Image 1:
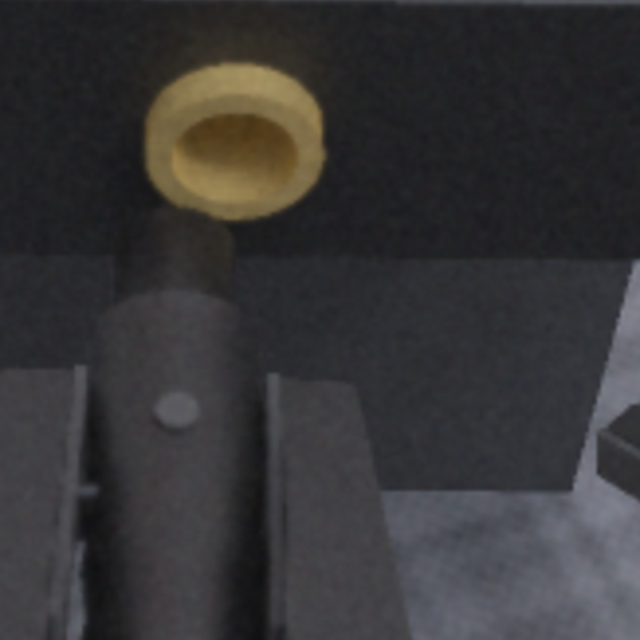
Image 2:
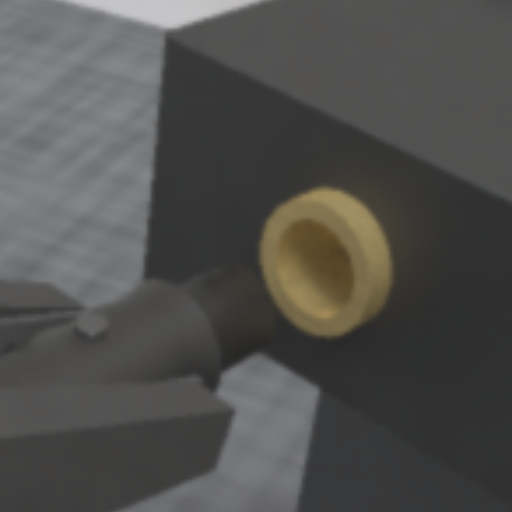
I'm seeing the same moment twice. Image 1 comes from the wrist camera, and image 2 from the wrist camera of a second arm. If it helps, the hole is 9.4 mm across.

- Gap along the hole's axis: 4 mm
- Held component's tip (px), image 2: (242, 307)
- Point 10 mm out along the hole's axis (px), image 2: (243, 304)
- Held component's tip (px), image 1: (174, 244)
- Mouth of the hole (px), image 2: (314, 269)

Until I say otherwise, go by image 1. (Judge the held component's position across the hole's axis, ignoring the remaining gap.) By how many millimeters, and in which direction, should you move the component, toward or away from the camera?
4 mm toward the camera

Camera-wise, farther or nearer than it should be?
Farther
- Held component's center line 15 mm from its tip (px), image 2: (129, 367)
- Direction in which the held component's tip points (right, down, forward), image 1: [-0.01, -0.75, 0.67]
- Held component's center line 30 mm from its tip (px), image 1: (174, 596)
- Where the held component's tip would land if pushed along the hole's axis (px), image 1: (173, 202)

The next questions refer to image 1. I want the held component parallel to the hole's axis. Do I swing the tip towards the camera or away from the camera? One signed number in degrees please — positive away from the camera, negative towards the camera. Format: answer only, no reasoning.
2.0

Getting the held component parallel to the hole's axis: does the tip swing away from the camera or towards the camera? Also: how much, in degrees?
Away, 2.0°

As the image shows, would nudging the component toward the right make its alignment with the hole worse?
No

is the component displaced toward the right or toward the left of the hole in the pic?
toward the left

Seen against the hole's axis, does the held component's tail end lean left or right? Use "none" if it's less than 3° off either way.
none

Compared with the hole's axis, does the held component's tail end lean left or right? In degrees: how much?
Left, 0.4°
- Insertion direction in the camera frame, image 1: [-0.02, -0.72, 0.69]
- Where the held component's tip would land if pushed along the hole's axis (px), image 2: (271, 293)
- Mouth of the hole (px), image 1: (235, 158)

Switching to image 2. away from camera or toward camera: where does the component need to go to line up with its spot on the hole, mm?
toward camera, 6 mm

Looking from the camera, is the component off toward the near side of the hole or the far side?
Far side
